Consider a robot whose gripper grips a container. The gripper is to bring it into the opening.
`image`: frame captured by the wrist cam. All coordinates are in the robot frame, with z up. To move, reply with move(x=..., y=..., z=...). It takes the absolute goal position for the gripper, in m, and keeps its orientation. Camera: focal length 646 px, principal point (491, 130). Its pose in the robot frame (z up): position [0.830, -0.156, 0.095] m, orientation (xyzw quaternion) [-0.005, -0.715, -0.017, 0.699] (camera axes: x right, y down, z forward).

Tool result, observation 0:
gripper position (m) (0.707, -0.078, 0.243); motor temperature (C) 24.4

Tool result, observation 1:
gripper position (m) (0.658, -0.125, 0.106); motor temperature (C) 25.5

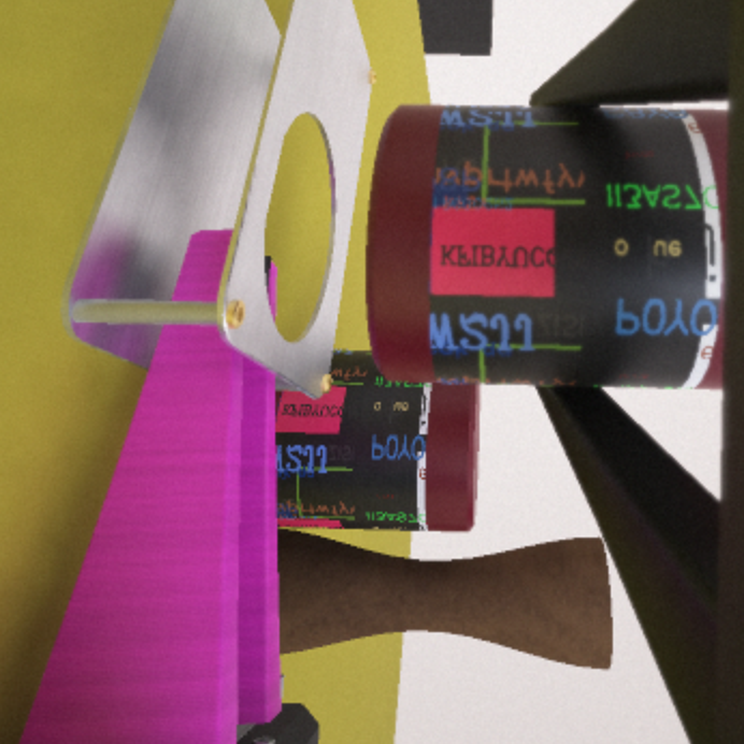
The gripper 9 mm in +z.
move(x=0.658, y=-0.125, z=0.115)

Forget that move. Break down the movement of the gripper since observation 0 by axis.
(-0.049, -0.047, -0.137)
